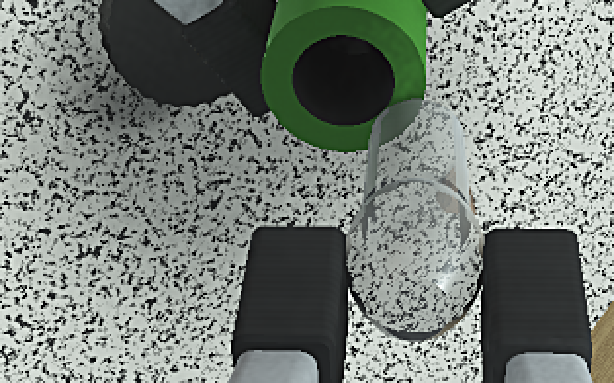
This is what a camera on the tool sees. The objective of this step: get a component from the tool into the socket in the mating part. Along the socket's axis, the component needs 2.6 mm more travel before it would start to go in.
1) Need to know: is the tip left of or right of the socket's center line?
Right

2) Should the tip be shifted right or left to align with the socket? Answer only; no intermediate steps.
Left

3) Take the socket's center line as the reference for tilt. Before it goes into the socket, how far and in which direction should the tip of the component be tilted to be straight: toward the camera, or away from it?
9° toward the camera

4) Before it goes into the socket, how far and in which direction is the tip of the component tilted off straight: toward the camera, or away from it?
9° away from the camera

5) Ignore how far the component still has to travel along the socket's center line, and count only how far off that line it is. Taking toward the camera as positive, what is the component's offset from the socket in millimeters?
-7 mm

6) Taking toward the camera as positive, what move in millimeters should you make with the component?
7 mm

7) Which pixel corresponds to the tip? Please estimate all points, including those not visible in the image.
(417,142)

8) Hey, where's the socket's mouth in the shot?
(343,81)

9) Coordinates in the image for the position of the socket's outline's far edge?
(341,126)

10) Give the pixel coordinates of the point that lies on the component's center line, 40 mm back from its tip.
(414,289)

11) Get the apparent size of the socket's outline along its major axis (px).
103 px

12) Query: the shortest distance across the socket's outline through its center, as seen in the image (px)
90 px

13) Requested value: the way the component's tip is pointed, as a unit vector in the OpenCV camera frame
[-0.01, -0.43, 0.90]

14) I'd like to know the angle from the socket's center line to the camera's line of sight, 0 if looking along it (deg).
28°

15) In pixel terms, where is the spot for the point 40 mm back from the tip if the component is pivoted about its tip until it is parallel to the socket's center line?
(412,339)

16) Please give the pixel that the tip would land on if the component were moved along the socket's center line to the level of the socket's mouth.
(417,132)

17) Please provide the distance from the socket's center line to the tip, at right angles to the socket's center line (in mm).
12 mm
